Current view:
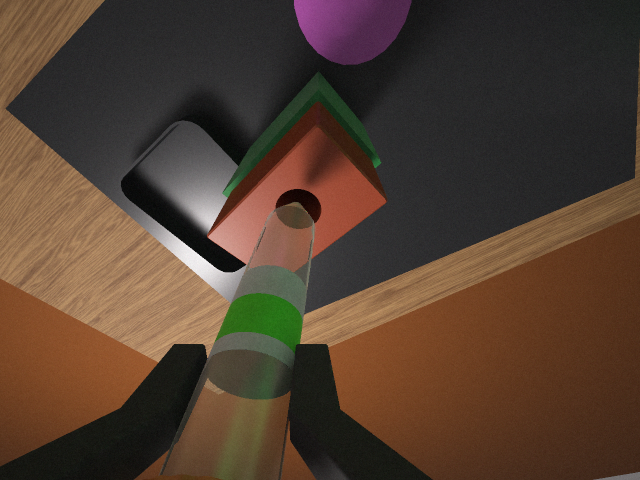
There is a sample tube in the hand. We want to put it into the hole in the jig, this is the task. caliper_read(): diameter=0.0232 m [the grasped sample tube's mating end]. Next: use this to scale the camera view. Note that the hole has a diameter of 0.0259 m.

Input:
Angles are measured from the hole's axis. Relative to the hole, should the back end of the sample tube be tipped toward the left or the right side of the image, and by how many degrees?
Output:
Toward the right side, 4 degrees
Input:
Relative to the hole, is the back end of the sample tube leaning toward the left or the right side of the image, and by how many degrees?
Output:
Toward the left side, 4 degrees
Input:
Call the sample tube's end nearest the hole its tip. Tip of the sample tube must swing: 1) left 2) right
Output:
1
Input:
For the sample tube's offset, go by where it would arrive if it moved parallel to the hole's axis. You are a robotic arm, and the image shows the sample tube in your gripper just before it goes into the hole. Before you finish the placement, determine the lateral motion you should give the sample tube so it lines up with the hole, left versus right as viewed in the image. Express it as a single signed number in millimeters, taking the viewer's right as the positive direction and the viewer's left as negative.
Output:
+1.4 mm
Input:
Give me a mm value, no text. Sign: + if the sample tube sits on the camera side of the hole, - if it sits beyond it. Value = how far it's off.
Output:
6.9
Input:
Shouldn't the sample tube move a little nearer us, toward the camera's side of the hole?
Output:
No
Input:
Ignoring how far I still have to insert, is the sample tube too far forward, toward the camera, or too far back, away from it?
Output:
It's too far forward.
